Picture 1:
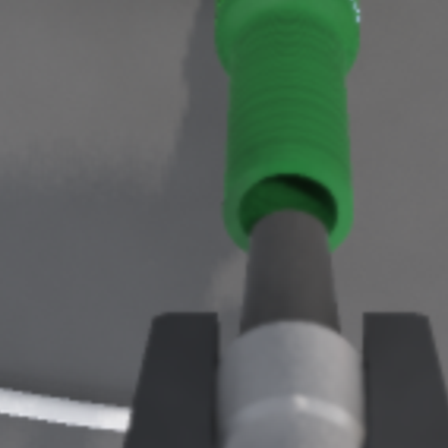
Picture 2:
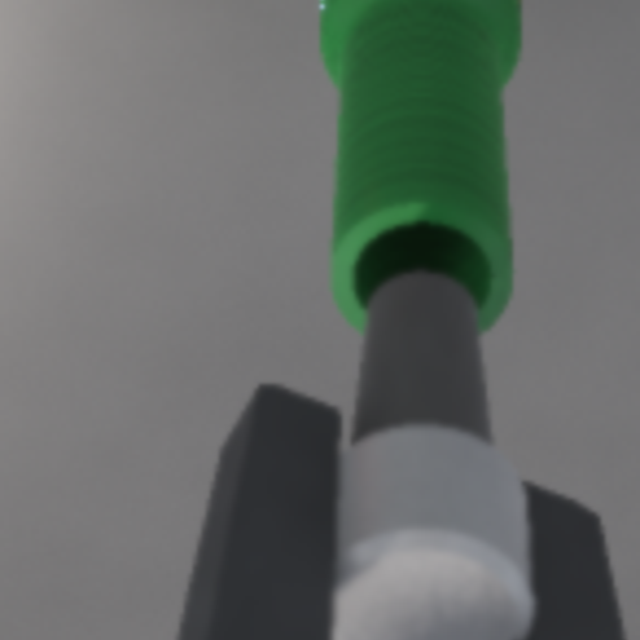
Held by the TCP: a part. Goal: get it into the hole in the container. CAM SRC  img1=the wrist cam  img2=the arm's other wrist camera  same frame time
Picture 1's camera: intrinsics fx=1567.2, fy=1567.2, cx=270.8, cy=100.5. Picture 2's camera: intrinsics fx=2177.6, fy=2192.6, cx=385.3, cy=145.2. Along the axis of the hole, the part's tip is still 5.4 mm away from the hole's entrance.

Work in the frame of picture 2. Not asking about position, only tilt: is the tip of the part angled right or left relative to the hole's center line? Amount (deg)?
0°
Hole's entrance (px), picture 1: (288, 213)
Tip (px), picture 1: (289, 241)
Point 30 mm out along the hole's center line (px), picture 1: (289, 387)
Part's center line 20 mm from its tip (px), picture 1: (290, 357)
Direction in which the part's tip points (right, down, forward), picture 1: [0.00, -0.55, 0.84]
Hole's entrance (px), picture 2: (422, 279)
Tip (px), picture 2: (421, 317)
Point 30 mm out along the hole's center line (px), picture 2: (423, 520)
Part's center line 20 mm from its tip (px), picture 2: (421, 477)
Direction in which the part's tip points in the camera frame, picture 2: [0.01, -0.54, 0.84]
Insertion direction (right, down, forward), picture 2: [0.01, -0.54, 0.84]
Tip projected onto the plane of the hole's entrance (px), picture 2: (421, 278)
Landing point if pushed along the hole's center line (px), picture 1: (288, 214)
